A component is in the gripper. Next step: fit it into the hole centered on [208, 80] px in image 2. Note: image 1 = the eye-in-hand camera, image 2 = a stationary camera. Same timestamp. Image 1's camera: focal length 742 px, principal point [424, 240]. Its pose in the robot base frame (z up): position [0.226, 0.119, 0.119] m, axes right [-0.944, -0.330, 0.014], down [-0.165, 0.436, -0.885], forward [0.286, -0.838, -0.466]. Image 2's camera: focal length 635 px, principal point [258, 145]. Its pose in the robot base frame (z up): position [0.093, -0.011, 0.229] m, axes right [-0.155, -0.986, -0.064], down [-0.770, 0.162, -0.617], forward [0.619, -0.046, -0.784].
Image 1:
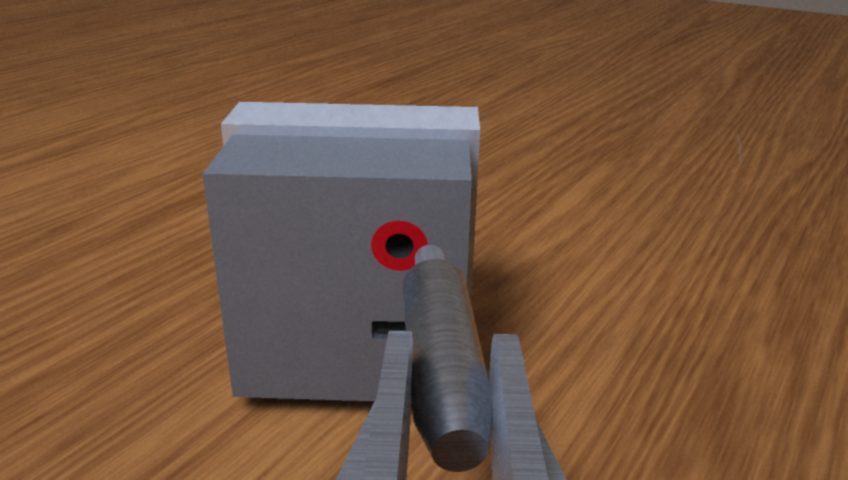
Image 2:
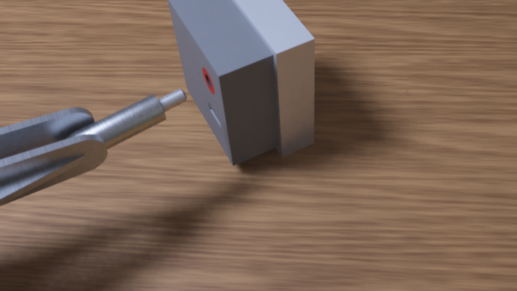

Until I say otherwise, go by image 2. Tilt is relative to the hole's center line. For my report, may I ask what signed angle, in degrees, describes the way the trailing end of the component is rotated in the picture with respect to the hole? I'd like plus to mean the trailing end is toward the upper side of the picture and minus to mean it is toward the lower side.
-5°

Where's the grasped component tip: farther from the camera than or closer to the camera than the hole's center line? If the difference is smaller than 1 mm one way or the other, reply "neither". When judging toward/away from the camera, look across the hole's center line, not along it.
closer

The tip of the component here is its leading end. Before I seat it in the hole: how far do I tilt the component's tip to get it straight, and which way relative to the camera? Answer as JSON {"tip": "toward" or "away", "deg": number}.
{"tip": "toward", "deg": 4}

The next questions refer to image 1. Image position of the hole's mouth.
[399, 246]

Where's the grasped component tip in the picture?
[429, 255]

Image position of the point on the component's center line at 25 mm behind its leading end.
[441, 333]

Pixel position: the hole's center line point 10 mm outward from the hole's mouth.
[396, 270]

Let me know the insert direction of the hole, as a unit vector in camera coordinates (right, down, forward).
[0.03, -0.47, 0.88]

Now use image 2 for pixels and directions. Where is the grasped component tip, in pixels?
[184, 94]

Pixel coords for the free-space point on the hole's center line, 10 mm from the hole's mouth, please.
[185, 90]

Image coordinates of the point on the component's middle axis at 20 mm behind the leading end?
[137, 117]

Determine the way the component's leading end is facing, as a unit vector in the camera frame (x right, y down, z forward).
[0.84, -0.46, 0.28]

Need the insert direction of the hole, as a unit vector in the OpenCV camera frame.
[0.89, -0.39, 0.23]

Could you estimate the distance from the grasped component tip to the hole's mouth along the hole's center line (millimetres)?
12.3

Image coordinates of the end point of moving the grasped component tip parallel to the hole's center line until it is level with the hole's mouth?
[213, 82]

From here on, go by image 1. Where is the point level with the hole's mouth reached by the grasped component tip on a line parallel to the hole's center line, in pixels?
[430, 226]

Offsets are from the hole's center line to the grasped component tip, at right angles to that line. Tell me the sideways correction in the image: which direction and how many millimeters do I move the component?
Left, 6.0 mm

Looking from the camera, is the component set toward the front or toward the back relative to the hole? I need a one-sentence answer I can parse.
It is set toward the front.

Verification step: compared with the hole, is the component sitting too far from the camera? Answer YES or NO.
NO
